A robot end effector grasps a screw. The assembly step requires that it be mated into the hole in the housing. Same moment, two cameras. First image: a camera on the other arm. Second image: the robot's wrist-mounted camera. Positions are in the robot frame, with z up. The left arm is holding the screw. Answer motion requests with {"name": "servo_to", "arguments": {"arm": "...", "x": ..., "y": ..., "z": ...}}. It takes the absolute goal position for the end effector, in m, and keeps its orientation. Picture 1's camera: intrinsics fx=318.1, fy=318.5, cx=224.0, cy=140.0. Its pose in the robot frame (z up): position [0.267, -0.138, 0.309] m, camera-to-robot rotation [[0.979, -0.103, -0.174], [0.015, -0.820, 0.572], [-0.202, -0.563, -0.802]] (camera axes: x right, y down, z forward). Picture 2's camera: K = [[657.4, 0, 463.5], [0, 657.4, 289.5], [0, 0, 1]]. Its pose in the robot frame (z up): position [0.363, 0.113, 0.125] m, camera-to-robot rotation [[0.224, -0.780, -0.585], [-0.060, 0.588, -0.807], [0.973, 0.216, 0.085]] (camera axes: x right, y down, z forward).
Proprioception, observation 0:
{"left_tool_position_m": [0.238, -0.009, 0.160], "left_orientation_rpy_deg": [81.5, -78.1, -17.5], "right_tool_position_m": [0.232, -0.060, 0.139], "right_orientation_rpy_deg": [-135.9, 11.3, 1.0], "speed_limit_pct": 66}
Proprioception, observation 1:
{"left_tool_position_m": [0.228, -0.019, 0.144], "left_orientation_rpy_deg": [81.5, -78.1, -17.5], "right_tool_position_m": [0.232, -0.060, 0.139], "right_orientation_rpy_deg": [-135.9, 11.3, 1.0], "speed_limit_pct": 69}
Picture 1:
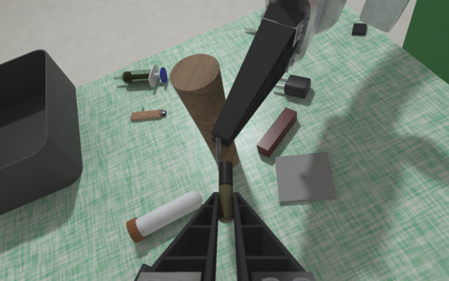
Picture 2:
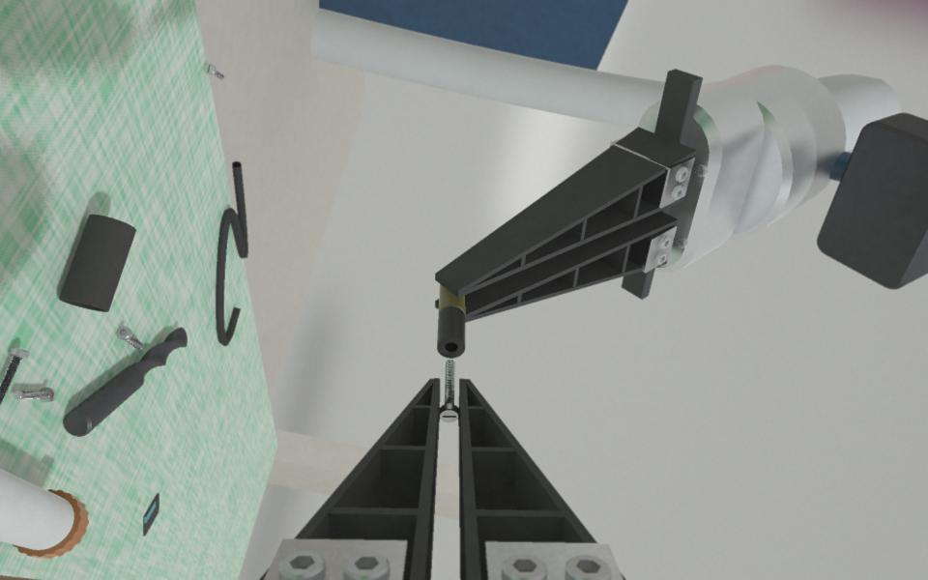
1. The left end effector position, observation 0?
[0.238, -0.009, 0.160]

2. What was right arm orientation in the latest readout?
[-135.9, 11.3, 1.0]

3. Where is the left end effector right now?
[0.228, -0.019, 0.144]

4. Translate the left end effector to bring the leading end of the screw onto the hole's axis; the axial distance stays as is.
{"name": "servo_to", "arguments": {"arm": "left", "x": 0.233, "y": -0.019, "z": 0.143}}
